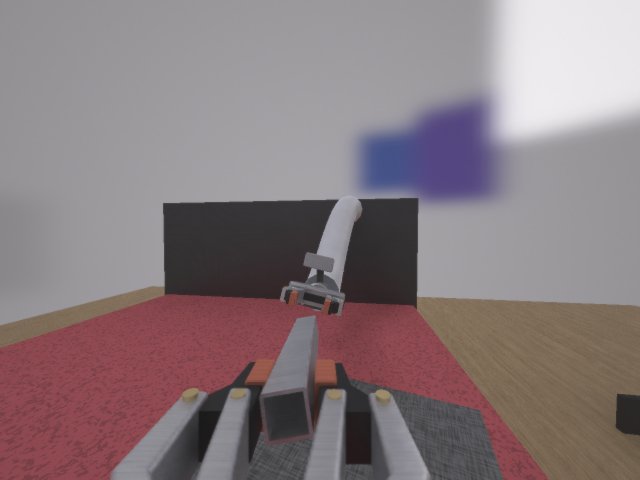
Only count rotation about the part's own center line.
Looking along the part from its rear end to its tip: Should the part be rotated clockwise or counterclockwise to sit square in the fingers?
clockwise
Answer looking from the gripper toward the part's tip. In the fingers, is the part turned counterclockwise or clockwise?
counterclockwise
